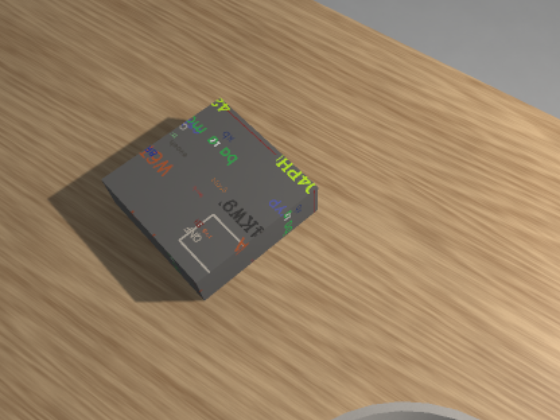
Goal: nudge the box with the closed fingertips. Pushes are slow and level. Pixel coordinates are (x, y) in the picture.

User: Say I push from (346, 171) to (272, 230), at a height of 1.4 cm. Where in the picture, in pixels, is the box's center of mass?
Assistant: (212, 195)

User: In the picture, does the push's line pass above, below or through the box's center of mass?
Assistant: Below it

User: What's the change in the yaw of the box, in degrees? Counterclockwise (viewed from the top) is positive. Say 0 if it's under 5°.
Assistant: -28
